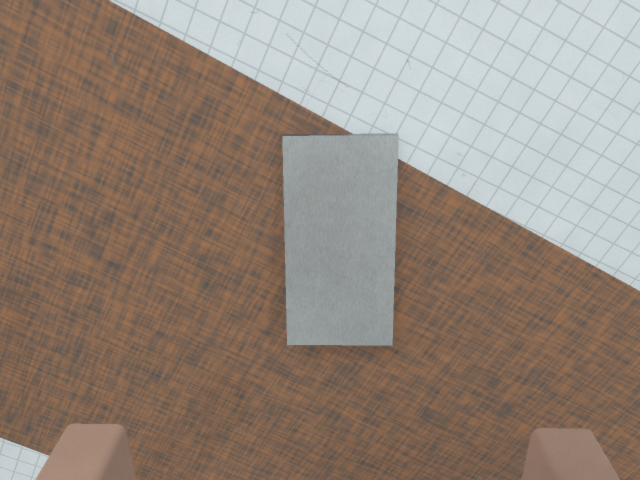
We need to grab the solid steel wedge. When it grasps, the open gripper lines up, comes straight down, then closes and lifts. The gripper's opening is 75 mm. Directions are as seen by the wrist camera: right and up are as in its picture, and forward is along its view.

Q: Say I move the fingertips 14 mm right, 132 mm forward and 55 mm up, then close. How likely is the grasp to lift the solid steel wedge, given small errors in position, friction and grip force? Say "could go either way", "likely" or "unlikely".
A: could go either way

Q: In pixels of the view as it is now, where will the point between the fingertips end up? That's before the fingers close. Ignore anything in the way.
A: (354, 215)

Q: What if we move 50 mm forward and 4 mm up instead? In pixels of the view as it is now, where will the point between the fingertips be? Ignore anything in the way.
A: (324, 381)

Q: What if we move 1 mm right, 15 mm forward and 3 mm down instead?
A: (329, 454)

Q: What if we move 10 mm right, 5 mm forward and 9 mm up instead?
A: (377, 415)

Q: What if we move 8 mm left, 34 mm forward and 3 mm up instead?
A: (295, 401)

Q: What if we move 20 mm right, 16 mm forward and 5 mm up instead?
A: (413, 418)
